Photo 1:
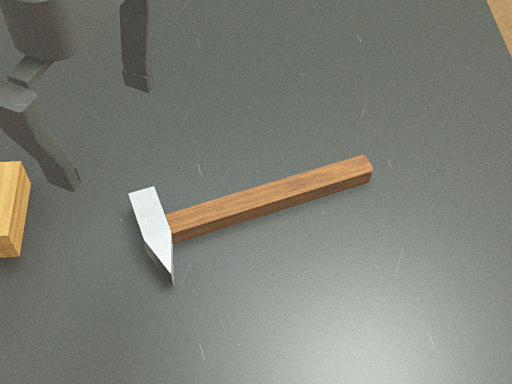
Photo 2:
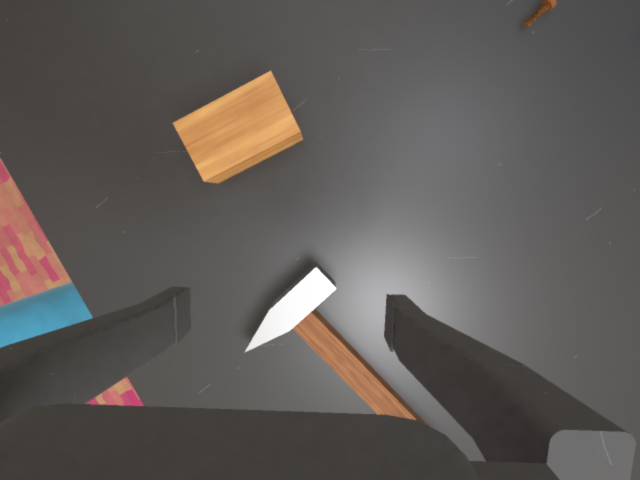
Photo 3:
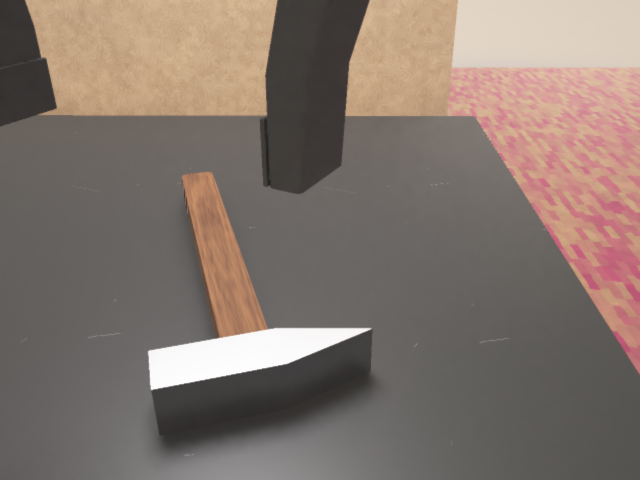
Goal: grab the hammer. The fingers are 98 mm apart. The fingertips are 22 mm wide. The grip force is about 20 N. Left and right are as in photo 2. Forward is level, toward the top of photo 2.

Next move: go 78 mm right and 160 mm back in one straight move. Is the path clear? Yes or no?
Yes
